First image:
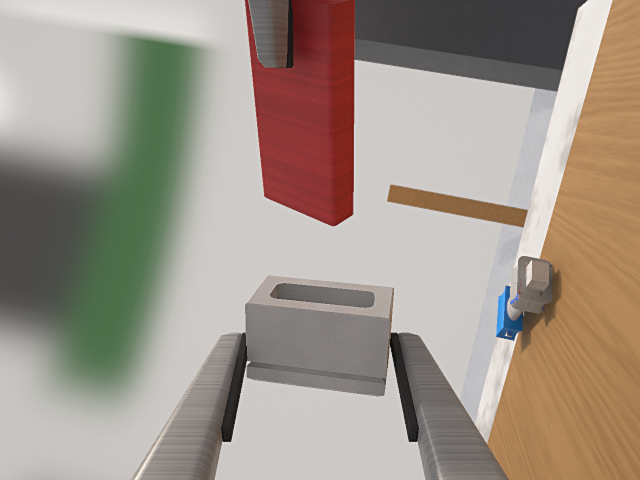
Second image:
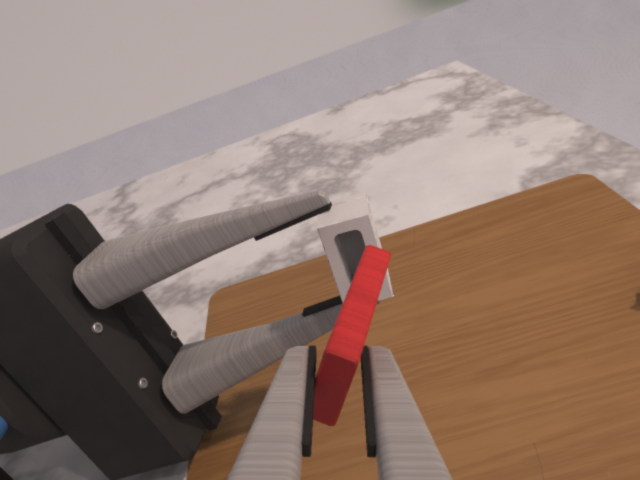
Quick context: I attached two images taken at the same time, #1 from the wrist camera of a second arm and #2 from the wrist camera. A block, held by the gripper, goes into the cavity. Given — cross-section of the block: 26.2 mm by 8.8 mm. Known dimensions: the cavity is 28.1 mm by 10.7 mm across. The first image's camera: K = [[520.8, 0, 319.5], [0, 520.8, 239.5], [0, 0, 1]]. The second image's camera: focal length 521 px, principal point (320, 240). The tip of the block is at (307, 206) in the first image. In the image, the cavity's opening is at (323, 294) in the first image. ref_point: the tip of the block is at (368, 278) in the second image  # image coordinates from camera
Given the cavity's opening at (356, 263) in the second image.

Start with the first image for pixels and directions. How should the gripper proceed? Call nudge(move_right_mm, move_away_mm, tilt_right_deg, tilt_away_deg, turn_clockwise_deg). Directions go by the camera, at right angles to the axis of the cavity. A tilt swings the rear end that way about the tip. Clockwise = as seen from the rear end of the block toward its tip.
nudge(4.8, -6.0, 3, 15, -31)
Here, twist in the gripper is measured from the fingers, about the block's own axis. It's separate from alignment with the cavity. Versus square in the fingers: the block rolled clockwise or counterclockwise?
Clockwise
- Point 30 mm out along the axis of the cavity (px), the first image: (326, 186)
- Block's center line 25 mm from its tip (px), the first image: (303, 116)
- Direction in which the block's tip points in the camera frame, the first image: [0.03, 0.84, 0.55]
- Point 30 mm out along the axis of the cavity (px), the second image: (360, 307)
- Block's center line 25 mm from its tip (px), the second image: (352, 324)
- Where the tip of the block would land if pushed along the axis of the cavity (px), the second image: (365, 247)
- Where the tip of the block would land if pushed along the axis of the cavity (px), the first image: (306, 285)
